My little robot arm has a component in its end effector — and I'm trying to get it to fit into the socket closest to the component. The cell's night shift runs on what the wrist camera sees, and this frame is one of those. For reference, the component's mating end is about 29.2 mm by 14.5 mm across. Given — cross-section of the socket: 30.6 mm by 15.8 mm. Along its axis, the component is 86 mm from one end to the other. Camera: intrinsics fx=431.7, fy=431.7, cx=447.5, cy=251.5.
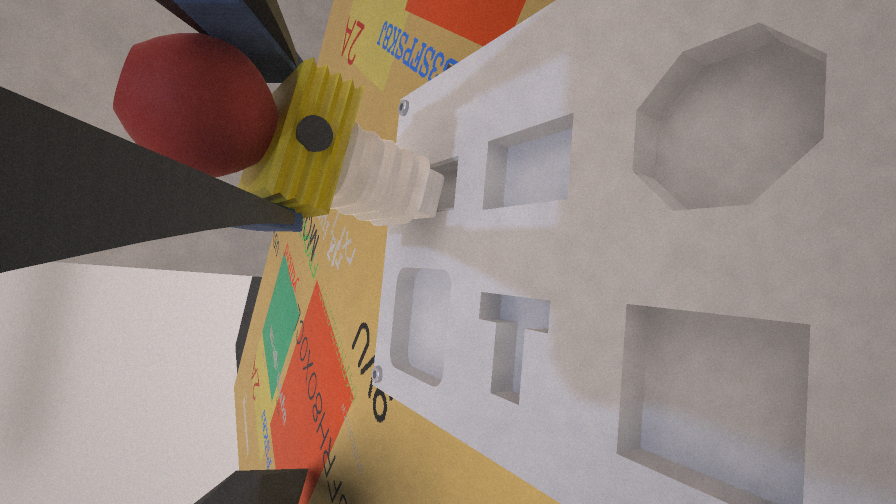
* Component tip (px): (416,200)
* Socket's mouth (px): (430,188)
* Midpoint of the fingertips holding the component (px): (281,147)
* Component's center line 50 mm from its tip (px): (275,141)
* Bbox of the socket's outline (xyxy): [407, 158, 456, 213]
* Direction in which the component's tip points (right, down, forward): [0.77, 0.27, 0.58]
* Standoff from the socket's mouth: 4 mm
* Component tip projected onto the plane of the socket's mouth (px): (426,202)
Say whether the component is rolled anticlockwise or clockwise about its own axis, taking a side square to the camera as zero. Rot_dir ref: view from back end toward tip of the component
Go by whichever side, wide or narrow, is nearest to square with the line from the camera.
Anticlockwise
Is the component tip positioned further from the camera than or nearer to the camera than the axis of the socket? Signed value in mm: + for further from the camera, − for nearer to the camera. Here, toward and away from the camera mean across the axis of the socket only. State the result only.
1
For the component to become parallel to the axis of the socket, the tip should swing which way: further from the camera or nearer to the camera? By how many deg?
Nearer, 1 deg
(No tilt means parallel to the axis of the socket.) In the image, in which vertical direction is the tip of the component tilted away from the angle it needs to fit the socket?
Down
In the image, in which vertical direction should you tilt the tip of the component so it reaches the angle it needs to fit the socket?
Up
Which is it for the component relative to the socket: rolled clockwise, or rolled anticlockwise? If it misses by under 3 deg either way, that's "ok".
ok
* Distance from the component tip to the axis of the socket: 5 mm
